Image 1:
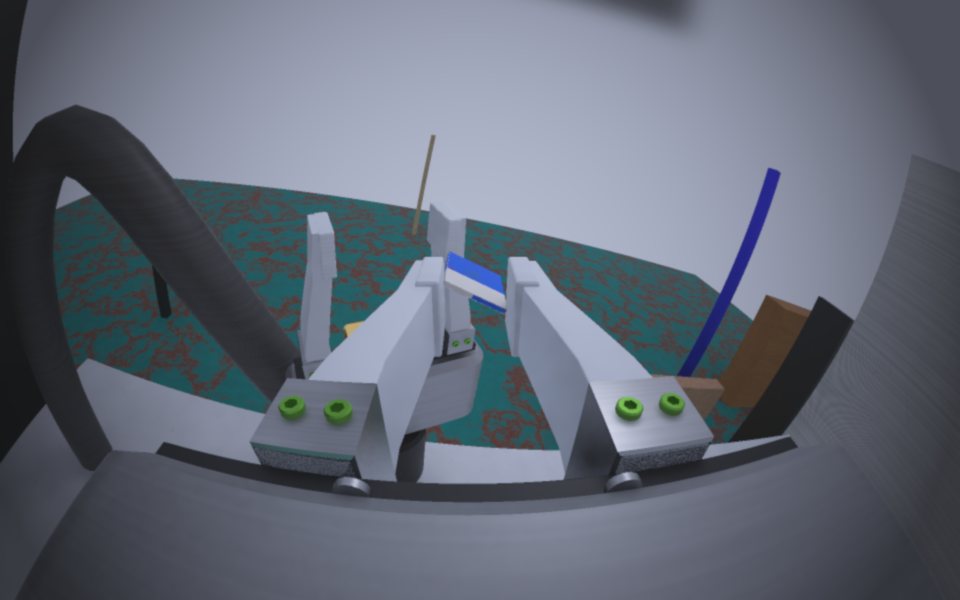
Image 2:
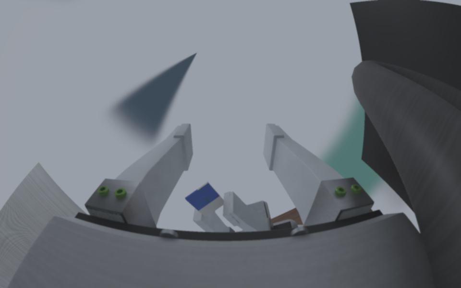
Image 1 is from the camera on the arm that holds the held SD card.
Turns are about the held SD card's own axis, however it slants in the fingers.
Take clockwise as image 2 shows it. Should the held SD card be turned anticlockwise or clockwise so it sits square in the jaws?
clockwise
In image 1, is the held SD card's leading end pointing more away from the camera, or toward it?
away
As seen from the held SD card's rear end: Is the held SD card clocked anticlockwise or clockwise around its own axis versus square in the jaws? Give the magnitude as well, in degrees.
clockwise, 27°
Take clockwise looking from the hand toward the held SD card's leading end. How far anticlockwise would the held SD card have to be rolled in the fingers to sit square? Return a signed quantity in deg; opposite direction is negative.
27
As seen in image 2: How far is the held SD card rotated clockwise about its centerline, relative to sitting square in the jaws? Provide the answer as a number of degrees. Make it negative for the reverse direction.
-27
